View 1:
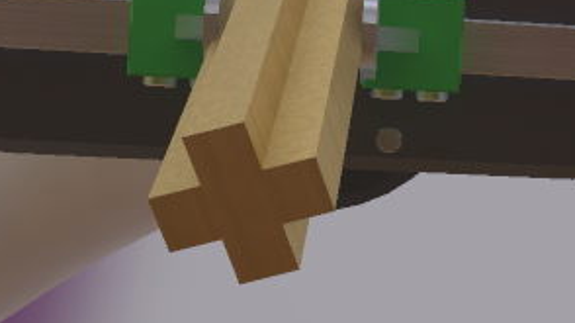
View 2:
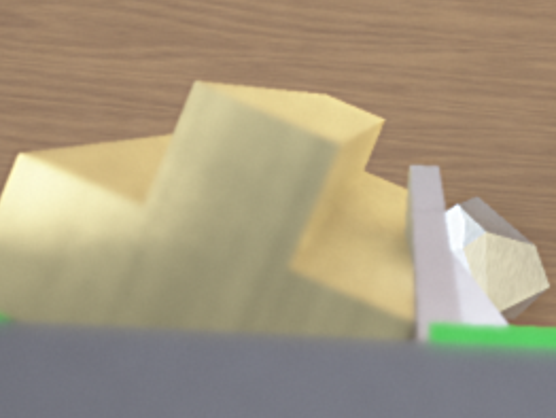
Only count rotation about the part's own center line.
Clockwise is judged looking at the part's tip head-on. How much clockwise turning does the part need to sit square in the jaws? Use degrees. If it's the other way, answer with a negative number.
20.0
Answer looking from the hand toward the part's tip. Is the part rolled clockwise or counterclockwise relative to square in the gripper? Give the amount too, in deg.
Clockwise, 20.0°
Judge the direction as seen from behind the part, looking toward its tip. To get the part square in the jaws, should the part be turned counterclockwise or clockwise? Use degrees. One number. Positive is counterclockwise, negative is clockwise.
20.0
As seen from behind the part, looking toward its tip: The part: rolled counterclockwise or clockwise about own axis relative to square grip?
Clockwise
